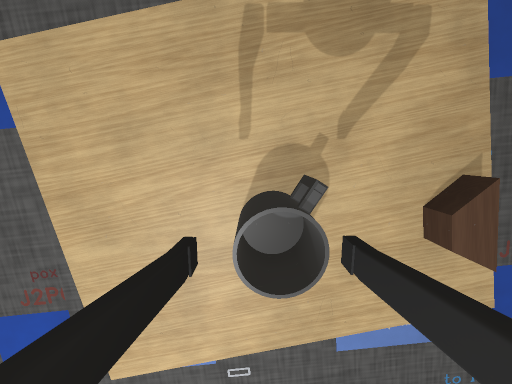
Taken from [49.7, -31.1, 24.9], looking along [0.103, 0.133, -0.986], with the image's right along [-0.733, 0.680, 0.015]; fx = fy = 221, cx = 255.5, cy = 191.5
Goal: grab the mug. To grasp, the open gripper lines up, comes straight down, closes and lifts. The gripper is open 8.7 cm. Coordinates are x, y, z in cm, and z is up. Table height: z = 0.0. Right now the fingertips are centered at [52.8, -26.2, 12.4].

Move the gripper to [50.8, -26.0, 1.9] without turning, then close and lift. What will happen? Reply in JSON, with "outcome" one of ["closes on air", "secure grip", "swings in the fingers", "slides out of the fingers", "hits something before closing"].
{"outcome": "secure grip"}

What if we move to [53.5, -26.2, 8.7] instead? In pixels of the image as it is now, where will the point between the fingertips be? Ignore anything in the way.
[259, 235]

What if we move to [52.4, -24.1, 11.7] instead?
[295, 263]

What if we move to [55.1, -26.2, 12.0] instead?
[242, 270]

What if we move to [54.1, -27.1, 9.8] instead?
[245, 237]
